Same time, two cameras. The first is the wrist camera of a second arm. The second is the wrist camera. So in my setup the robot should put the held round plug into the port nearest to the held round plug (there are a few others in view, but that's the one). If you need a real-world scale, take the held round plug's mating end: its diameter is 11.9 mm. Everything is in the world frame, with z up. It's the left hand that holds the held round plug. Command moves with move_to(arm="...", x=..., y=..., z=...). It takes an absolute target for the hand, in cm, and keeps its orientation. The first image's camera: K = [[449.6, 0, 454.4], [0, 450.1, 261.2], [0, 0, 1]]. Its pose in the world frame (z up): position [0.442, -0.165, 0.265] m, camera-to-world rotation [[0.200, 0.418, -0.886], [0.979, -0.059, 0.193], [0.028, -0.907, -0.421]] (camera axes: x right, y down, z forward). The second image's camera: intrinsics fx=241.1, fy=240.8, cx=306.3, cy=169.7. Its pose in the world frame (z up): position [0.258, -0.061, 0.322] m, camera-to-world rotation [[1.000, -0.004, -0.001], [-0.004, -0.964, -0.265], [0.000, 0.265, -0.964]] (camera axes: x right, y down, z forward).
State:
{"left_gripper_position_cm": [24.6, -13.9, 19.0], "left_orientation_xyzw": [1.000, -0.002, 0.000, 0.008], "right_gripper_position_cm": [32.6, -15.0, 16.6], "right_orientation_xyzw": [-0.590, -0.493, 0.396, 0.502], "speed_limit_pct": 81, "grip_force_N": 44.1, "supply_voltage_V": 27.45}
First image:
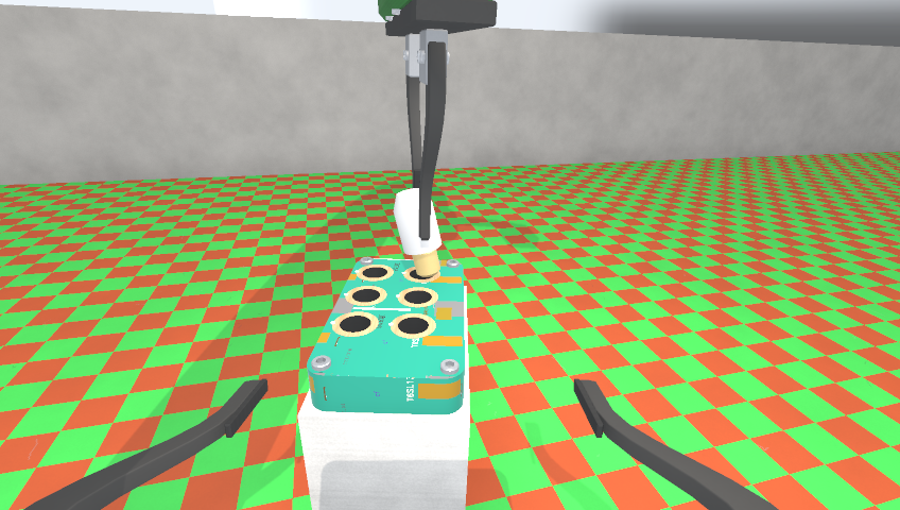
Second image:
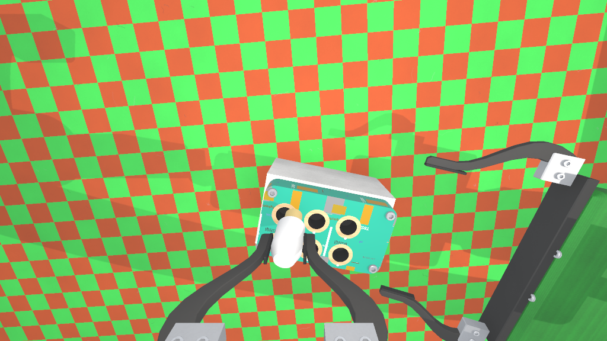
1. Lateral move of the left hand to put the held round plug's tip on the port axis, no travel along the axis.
move_to(arm="left", x=23.9, y=-14.2, z=19.0)
